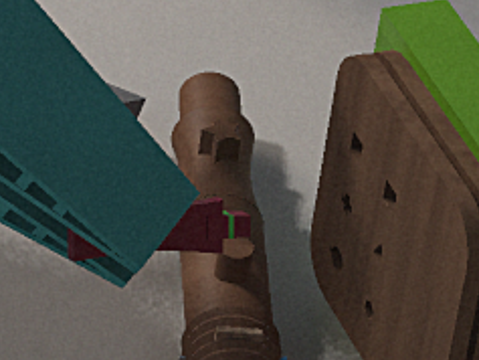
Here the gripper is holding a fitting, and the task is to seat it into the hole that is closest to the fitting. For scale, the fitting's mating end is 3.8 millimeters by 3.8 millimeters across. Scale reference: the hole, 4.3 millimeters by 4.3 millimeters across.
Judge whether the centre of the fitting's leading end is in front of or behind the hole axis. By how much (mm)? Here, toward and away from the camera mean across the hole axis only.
1 mm in front
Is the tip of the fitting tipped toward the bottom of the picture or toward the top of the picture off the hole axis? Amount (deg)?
6° down
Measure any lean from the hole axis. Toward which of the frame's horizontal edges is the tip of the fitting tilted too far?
Toward the bottom edge
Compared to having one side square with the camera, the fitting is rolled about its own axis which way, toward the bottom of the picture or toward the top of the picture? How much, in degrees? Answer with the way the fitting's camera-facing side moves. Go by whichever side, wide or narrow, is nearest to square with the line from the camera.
Hard to tell from this view: somewhere between 6° down and 48° down. A closer look or another angle would help.
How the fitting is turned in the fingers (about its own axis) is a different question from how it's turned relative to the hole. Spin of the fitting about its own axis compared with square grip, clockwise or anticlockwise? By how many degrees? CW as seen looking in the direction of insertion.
Can't tell exactly from this view: somewhere between 59° clockwise and 17° clockwise. I'd look again from closer, or from another side.
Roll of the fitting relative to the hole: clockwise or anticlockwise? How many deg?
Can't tell exactly from this view: somewhere between 15° anticlockwise and 57° anticlockwise. A closer look or another angle would help.
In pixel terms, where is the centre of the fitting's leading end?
(246, 224)
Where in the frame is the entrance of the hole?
(389, 197)
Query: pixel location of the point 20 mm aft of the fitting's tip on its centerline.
(134, 229)
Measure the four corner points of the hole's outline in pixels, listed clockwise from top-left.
(386, 179), (396, 195), (393, 214), (382, 198)
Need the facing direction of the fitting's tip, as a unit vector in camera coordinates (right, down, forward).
[0.99, -0.03, 0.16]
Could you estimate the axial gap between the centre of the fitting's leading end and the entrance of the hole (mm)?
27
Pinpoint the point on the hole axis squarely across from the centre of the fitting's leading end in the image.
(243, 219)
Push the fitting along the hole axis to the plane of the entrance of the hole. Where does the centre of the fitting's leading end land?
(393, 201)
